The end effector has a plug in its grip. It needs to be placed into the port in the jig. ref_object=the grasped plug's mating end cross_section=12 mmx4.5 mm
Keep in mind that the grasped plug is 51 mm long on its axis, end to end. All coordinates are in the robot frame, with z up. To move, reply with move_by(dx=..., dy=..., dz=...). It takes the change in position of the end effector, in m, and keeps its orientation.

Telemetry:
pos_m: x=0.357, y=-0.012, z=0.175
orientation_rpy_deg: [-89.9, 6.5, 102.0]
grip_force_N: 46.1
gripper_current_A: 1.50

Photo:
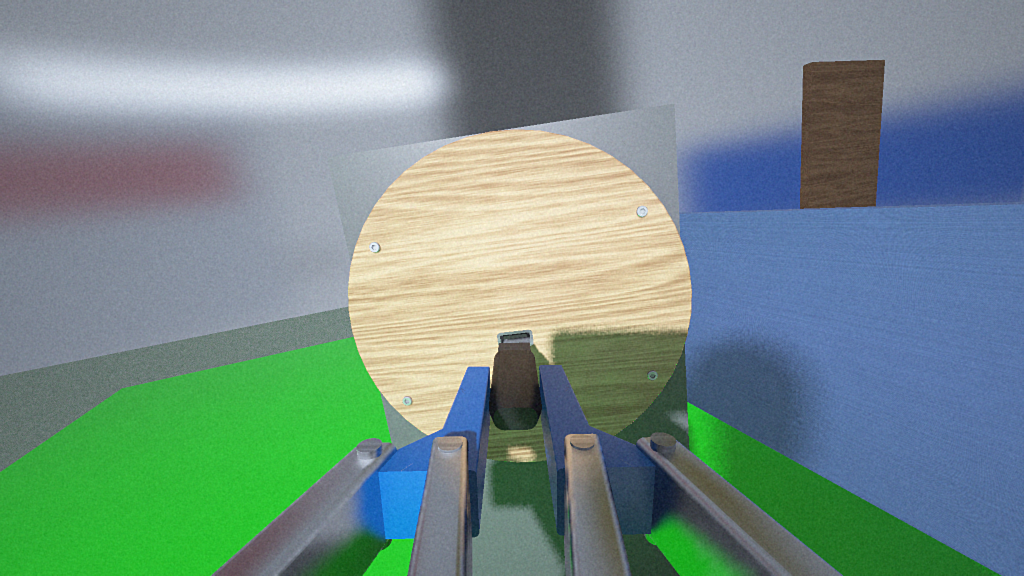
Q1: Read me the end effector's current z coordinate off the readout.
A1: 0.175
